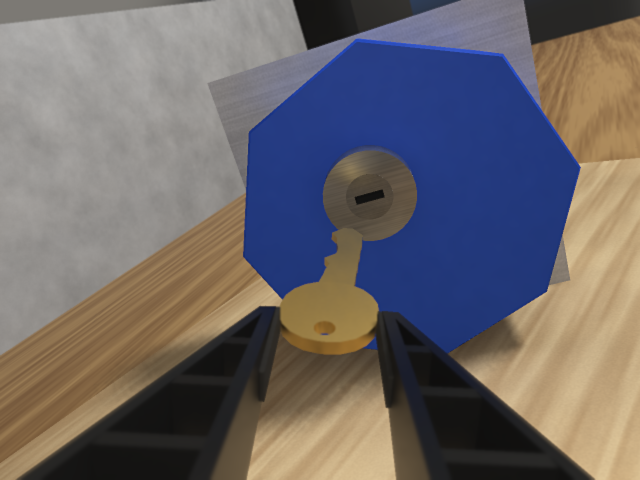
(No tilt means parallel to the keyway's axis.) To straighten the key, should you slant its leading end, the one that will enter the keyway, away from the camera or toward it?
away
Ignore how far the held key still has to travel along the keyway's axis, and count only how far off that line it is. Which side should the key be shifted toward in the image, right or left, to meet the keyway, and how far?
Right, 6 mm
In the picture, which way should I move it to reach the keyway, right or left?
right
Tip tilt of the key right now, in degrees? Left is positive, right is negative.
-5°
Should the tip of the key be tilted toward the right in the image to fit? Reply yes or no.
no
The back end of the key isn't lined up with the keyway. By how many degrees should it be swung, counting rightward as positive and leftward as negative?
+5°
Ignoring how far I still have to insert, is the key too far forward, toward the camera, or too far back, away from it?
It's too far back.
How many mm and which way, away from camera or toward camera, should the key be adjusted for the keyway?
1 mm toward the camera.
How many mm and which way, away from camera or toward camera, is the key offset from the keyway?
1 mm away from the camera.
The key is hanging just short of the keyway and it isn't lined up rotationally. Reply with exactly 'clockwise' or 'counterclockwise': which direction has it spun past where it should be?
clockwise
